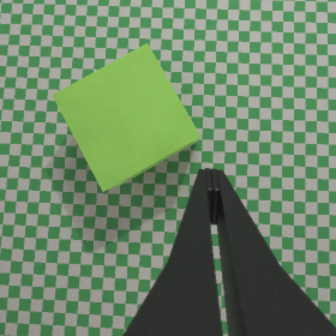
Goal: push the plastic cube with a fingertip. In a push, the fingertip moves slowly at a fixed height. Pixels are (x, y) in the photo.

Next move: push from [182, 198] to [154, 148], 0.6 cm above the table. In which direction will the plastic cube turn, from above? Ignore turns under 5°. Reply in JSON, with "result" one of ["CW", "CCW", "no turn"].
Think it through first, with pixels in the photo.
In the photo, it goes mostly up.
The center of mass is at [133, 121]. Projected to the push's height, it's at [138, 125].
The push's line passes through the center of mass.
Pushing up, through the center of mass, slides it with almost no turn.
Answer: {"result": "no turn"}
